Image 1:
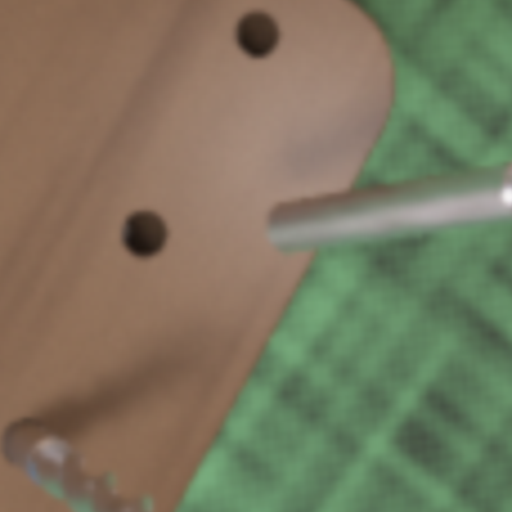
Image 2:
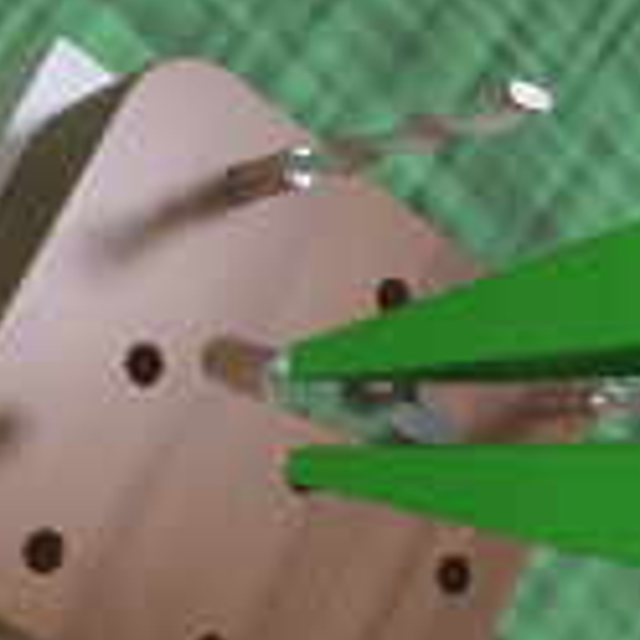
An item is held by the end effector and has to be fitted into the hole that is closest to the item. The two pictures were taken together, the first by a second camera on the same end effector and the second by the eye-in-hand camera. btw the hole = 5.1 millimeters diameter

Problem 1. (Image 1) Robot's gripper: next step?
Swing the item's tail end 9° down in the image and 20° toward the camera, pivoting on its leading end. Shift the item 2 mm down in the image and 5 mm toward the camera. Then push it straight in.
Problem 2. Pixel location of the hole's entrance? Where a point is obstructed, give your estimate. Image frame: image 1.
(144, 234)
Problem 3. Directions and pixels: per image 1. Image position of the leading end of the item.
(282, 228)
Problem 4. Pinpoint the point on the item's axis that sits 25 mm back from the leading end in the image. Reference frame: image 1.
(488, 195)
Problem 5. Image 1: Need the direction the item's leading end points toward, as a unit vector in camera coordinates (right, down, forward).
[-0.63, 0.12, 0.77]
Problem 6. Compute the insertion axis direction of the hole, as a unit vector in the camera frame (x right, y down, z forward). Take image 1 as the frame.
[-0.33, 0.00, 0.95]
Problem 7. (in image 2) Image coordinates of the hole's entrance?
(144, 364)
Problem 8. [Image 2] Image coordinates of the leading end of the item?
(223, 359)
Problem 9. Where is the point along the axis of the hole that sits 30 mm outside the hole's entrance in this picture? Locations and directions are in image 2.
(290, 346)
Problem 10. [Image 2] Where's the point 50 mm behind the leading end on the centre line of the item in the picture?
(358, 402)
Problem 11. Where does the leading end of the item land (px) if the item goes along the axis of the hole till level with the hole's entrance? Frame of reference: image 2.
(101, 374)
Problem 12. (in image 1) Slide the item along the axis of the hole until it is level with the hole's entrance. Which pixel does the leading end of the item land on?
(194, 222)
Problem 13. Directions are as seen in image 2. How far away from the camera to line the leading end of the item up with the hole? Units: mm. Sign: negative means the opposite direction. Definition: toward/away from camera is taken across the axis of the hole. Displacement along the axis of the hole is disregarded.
6
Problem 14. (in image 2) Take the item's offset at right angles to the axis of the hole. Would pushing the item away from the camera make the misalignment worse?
No
